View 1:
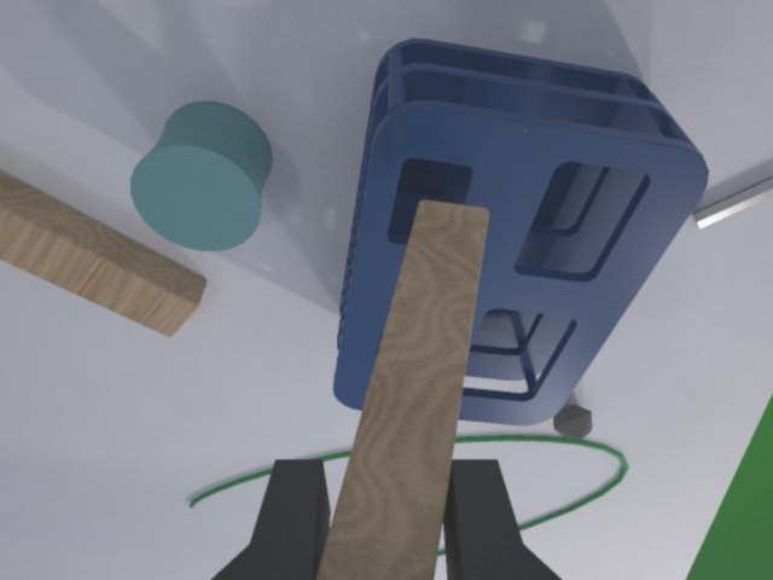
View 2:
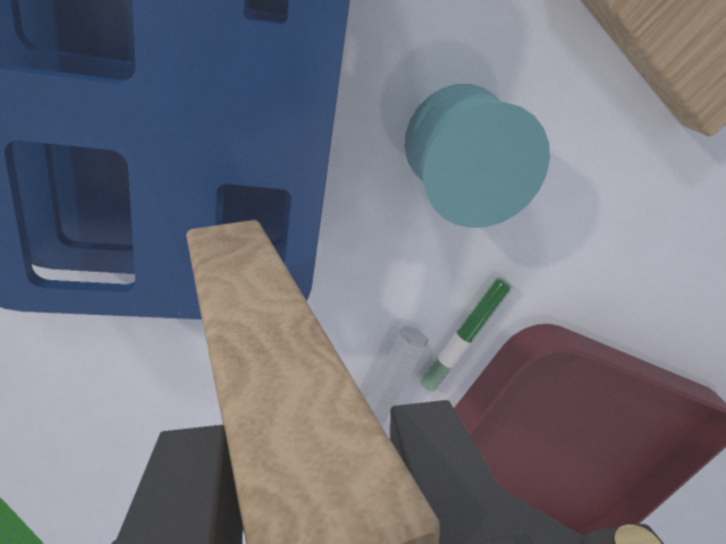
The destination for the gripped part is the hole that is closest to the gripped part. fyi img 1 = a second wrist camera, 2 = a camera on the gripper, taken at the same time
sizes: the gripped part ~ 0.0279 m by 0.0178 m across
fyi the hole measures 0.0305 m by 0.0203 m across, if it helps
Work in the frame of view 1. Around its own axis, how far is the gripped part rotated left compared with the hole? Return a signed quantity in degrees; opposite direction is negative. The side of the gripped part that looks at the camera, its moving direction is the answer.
9
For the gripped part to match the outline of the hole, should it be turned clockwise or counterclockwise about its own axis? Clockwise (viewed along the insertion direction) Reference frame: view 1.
clockwise
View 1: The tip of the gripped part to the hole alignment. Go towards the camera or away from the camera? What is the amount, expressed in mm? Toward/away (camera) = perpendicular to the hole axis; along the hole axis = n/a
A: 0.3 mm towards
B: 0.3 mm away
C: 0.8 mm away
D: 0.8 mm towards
C
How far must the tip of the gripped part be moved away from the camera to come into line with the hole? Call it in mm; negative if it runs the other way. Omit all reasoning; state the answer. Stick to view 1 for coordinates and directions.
0.8
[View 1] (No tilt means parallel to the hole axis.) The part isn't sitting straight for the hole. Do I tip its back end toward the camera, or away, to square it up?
Toward
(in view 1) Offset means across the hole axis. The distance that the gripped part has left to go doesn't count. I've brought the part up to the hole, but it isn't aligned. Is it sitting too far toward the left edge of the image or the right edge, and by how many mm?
The right edge, 5.1 mm
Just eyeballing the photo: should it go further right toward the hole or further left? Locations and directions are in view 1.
It should go further left.
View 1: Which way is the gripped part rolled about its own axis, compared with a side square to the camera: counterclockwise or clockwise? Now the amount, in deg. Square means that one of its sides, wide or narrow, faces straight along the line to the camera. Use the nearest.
counterclockwise, 4°
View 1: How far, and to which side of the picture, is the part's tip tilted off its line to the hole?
13° to the right
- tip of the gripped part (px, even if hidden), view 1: (450, 241)
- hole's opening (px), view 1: (428, 206)
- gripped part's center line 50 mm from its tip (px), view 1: (416, 403)
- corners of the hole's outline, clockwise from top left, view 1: (403, 156), (475, 167), (449, 250), (385, 242)
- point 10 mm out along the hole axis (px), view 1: (430, 227)
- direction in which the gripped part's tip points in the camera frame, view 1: [0.22, -0.75, 0.63]
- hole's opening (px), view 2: (252, 236)
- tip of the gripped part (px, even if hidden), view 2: (230, 274)
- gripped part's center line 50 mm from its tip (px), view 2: (269, 385)
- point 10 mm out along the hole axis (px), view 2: (250, 253)
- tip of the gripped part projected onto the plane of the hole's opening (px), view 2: (235, 242)
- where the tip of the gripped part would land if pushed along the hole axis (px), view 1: (445, 202)
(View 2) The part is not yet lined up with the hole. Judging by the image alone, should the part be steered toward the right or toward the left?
Toward the right
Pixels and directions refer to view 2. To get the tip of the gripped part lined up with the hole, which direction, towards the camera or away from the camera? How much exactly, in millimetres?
towards, 2.5 mm
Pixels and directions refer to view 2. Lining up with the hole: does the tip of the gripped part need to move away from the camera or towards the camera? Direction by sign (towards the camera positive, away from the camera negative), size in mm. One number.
2.5
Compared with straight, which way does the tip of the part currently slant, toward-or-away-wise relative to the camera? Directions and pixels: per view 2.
Away from the camera
